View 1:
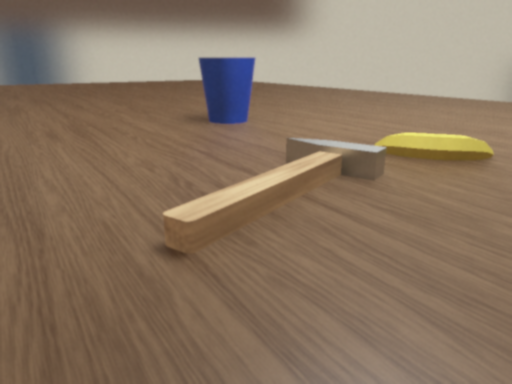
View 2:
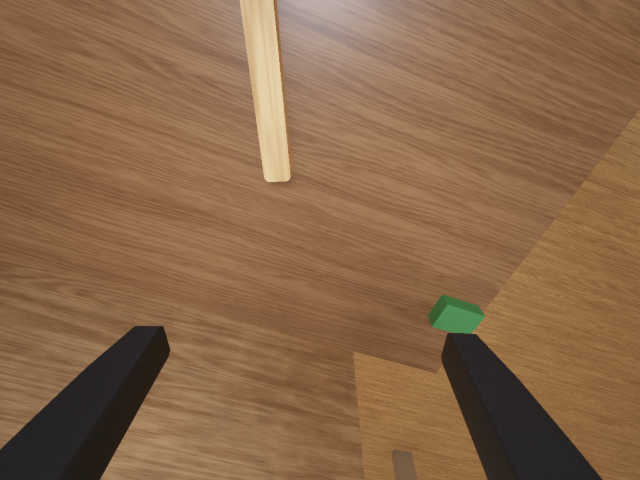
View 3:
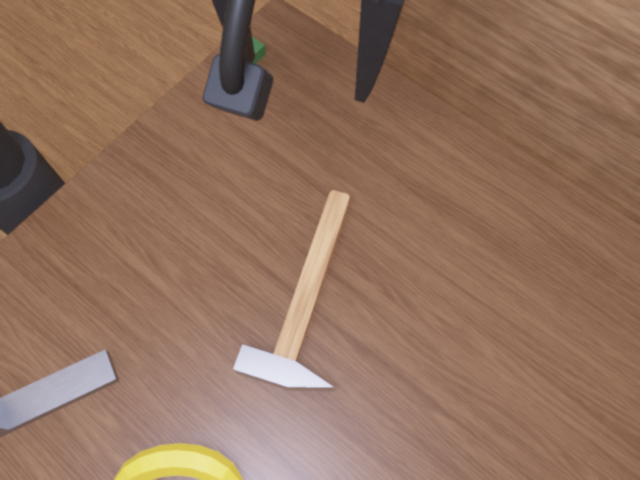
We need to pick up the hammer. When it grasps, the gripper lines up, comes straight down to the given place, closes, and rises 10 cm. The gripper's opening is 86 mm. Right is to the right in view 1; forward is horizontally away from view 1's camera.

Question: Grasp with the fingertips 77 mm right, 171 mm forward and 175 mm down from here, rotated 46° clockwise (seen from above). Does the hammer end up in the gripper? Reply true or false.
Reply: true

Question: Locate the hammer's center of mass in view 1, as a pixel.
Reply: [333, 160]
